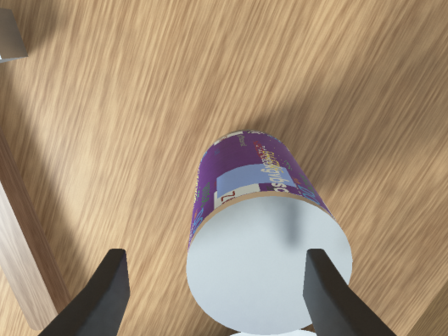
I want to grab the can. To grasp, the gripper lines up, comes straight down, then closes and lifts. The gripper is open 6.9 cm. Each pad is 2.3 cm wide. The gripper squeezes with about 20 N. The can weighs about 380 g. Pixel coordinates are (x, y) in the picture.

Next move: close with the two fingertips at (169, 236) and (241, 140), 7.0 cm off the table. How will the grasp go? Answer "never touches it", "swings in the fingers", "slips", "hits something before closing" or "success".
slips
